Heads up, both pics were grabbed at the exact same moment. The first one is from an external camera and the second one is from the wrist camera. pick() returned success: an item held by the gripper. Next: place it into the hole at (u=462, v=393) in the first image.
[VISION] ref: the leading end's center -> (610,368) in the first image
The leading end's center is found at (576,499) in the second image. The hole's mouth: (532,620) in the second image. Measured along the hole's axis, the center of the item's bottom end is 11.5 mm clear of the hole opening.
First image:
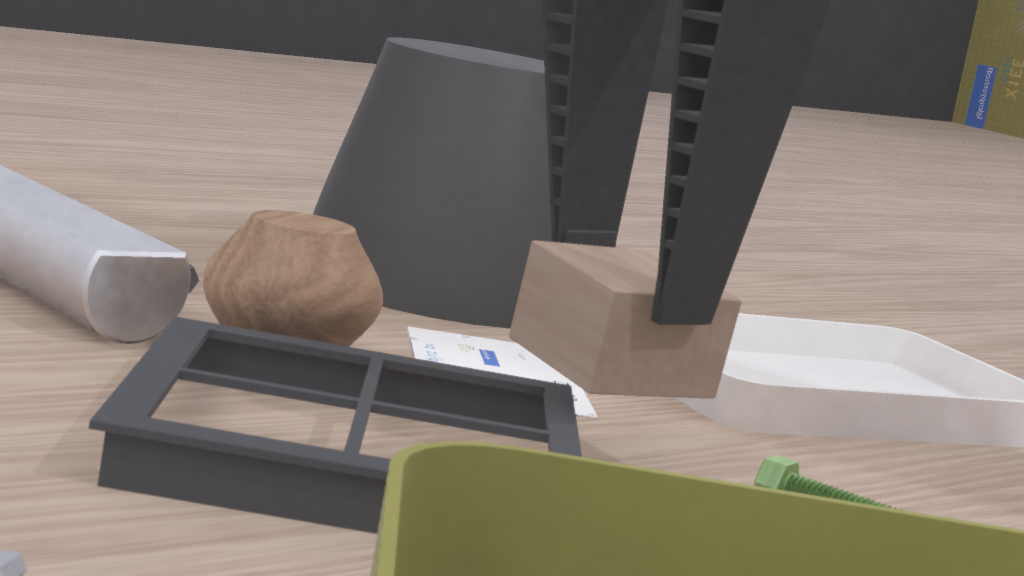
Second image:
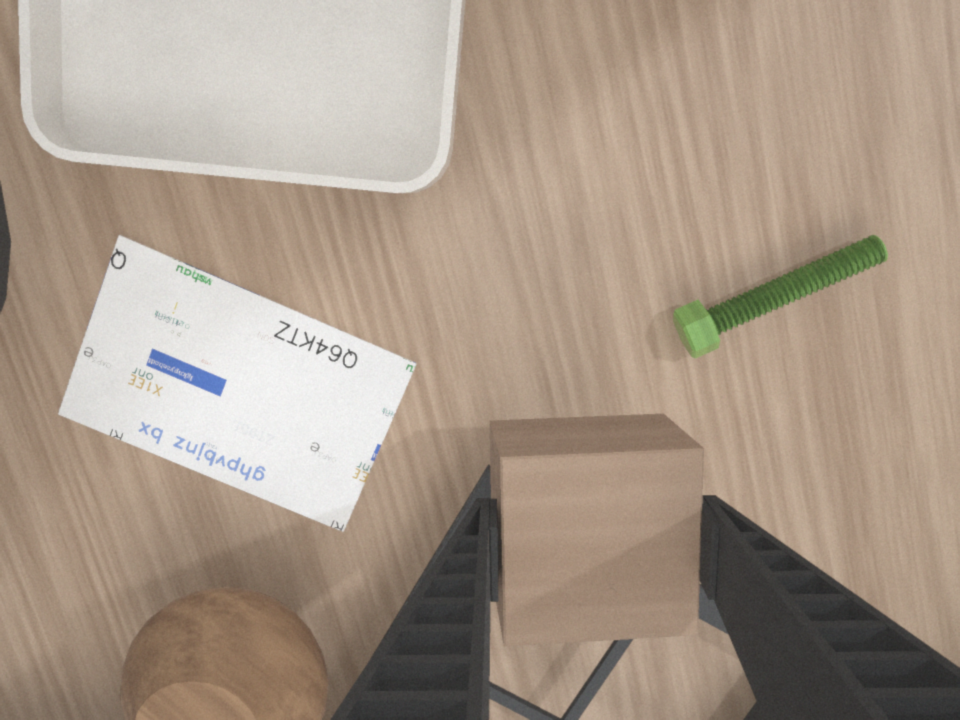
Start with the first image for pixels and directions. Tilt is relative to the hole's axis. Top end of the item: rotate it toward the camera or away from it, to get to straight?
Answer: Away

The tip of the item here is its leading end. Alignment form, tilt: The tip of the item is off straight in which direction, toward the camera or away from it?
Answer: The tip is off straight by 3.4° away from the camera.

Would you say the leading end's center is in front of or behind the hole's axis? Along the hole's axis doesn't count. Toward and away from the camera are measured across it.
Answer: behind

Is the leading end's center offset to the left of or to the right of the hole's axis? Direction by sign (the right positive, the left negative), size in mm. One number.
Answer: 38.4

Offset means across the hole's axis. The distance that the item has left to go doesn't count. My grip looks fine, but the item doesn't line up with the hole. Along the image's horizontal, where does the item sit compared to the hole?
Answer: To the right of it.

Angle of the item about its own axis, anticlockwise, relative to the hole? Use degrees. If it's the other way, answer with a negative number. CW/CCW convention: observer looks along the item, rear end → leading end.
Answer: 31.2

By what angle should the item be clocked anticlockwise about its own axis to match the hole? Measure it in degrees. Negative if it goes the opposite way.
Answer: -31.2

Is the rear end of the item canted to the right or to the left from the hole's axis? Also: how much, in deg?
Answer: 3.2 degrees right

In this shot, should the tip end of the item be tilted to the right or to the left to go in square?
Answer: It should be tilted to the right.

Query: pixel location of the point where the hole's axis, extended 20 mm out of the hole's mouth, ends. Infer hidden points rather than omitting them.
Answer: (475,322)

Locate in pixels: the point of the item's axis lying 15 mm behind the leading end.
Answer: (623,317)

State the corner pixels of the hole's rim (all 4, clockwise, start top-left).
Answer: (383,359), (545,387), (549,430), (372,400)

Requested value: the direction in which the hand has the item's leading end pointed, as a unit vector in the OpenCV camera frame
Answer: [-0.23, 0.94, 0.24]

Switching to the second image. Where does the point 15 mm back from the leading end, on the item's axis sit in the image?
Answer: (589,523)

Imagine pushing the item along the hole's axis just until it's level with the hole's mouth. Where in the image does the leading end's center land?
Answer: (571,482)

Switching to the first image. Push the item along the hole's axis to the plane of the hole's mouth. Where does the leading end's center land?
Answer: (602,407)

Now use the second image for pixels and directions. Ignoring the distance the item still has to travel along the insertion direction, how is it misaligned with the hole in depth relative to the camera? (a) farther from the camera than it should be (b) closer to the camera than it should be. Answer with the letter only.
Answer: b

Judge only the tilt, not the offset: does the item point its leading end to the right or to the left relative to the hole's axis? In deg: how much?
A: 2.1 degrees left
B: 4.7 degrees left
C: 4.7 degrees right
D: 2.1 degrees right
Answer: B
